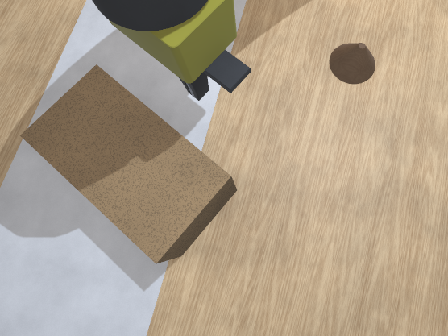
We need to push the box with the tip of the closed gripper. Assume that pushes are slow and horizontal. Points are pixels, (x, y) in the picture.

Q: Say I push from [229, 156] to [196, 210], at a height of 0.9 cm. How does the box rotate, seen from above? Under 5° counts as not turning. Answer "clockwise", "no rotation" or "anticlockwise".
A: clockwise
